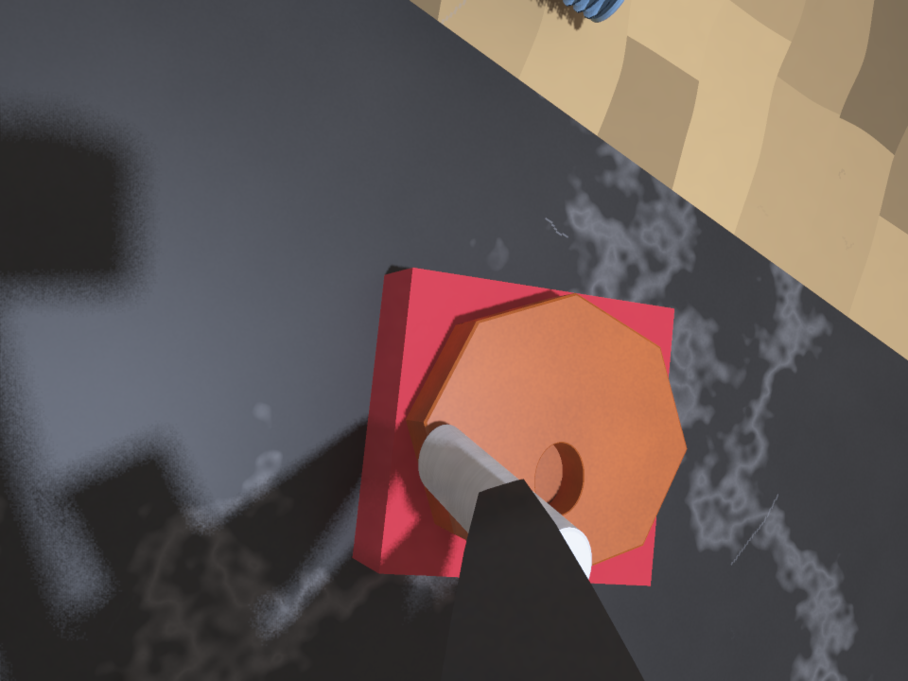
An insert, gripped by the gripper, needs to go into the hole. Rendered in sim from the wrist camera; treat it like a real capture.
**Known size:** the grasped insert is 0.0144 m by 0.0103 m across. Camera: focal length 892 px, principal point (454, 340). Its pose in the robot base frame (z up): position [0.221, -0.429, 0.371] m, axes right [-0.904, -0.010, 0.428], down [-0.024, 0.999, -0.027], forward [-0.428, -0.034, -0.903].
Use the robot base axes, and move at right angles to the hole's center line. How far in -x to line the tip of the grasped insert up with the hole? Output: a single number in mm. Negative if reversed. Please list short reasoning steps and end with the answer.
Move down in the image ≈ -1.8 mm, along [0.25, 0.97, -0.02]
Move away from the camera ≈ 27.6 mm, along [-0.96, 0.25, 0.12]
x: -1.8 × 0.25 + 27.6 × -0.96 = -26.9 mm
Answer: 26.9
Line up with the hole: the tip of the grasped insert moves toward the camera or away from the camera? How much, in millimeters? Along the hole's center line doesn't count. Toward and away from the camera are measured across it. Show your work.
Tip at (441, 457), hole at (559, 479)
Gap along the axis ≈ 2.4 mm
Pushed straight in, it lands at (438, 456)
Its miss has a component of 123.1 px toward the camera
Scale that way ≈ 4.46 px/mm
Offset = 123.1 / 4.46 = 27.6 mm
Answer: Away, 27.6 mm
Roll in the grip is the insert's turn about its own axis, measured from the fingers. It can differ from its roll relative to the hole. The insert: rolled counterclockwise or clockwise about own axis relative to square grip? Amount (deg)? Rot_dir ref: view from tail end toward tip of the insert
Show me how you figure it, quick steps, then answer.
Across its tip, its midline runs from (437, 488) to (446, 426)
Square in the fingers, that would run from (452, 485) to (431, 429)
So it's rolled about 28° clockwise
Answer: Clockwise, 28°
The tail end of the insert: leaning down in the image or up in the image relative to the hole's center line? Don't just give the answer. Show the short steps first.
Tip at (441, 457)
10 mm back along its center line: (460, 475)
If it were straight, that would be at (457, 462)
The difference has a component of 12.6 px down in the image
At about 5.3 px/mm, that's 12.6 / 5.3 = 2.4 mm
Its tail end leans asin(2.4 / 10) = 14° that way, so its tip points up in the image
Answer: Down
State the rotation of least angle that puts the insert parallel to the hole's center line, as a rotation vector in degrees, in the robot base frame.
[15, 4, -2]
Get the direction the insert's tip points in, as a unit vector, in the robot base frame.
[-0.04, -0.25, -0.97]
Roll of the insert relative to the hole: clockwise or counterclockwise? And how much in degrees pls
Counterclockwise, 4°
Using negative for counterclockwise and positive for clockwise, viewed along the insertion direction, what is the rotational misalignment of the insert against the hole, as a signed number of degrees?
-4°
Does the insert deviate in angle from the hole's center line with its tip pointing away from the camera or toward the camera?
Toward
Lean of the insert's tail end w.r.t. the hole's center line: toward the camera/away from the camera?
Away
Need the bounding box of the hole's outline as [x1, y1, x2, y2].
[535, 442, 583, 515]
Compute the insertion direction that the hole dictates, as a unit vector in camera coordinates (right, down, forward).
[-0.32, 0.04, 0.95]
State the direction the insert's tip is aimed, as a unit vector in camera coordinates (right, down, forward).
[-0.37, -0.22, 0.90]
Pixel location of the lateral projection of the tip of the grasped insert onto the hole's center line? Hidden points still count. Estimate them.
(564, 480)
